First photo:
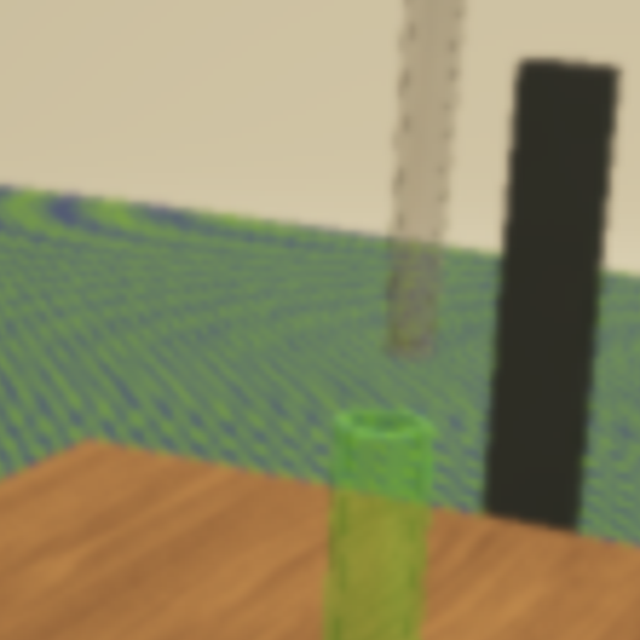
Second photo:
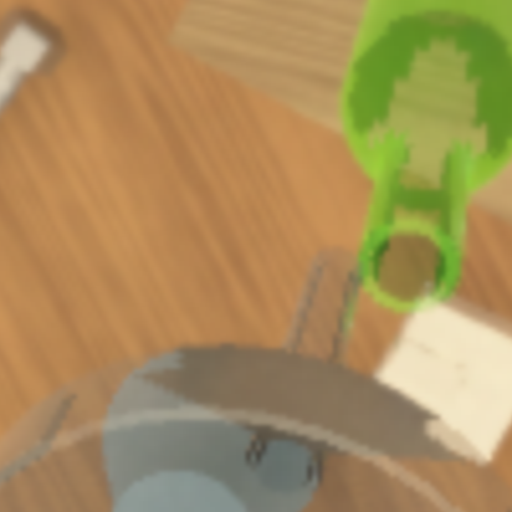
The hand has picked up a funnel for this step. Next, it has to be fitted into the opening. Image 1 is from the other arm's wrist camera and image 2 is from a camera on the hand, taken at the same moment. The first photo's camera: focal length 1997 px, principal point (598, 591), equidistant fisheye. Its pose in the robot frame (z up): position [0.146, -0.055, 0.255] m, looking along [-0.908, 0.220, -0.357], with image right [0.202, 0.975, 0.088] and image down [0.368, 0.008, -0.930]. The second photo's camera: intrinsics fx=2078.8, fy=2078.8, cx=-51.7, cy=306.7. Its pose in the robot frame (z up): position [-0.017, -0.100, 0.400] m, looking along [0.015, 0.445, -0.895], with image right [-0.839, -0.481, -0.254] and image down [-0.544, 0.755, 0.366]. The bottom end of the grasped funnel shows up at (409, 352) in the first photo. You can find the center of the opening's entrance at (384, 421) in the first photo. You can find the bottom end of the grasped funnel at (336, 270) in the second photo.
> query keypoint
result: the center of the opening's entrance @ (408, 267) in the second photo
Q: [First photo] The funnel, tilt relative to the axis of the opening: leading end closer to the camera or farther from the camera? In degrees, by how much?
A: 0°

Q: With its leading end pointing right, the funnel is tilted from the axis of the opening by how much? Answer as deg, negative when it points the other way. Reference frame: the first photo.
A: 0

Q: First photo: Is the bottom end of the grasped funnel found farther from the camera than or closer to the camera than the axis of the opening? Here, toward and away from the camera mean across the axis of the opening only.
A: Closer
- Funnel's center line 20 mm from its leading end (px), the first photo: (423, 153)
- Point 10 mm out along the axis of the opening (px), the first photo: (390, 327)
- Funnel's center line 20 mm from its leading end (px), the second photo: (315, 348)
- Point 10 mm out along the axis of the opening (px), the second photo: (403, 303)
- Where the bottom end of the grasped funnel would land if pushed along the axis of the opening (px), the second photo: (344, 239)
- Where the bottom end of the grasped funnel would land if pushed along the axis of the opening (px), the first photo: (403, 441)
